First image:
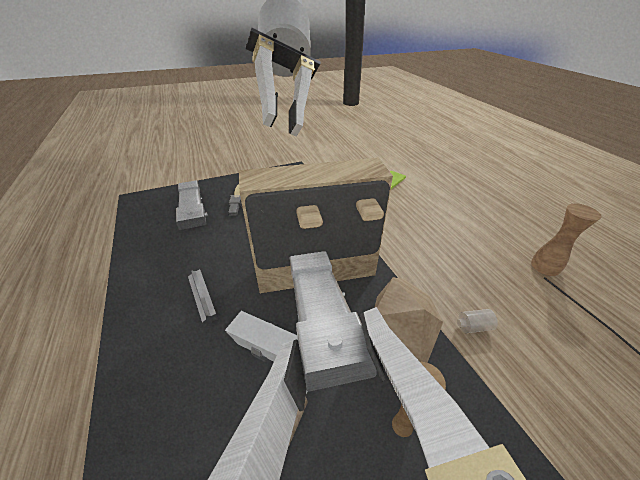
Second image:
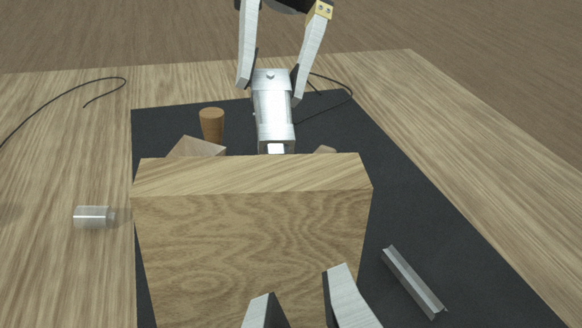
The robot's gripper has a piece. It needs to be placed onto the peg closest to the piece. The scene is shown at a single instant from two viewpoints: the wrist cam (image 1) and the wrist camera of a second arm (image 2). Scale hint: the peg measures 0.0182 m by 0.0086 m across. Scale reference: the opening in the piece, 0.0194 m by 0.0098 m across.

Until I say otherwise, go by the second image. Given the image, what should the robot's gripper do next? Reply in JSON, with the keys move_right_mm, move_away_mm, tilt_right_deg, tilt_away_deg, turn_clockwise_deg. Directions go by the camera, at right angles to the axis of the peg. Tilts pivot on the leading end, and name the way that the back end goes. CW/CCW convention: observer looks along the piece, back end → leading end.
{"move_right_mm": -6.3, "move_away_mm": -12.4, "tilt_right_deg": -2, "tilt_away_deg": 11, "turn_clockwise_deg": 1}

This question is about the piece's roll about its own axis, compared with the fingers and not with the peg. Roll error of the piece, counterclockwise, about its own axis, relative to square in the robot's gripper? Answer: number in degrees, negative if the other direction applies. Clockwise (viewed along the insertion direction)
-21
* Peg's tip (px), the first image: (311, 225)
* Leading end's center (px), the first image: (308, 263)
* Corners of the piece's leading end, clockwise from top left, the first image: (289, 256), (326, 250), (327, 270), (291, 275)
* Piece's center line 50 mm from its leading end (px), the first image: (322, 310)
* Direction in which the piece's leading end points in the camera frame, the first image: [-0.20, -0.50, 0.84]
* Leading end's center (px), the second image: (276, 148)
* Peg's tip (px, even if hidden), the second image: (268, 158)
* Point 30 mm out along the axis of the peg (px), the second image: (266, 134)
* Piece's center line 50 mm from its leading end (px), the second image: (272, 106)
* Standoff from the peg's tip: 29 mm
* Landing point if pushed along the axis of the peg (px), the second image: (280, 172)
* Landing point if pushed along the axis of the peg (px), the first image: (302, 237)

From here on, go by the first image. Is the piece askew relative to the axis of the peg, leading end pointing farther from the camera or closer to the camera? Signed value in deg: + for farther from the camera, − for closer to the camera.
11

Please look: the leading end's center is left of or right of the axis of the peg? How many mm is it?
Left, 10 mm

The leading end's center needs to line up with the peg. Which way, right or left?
Right
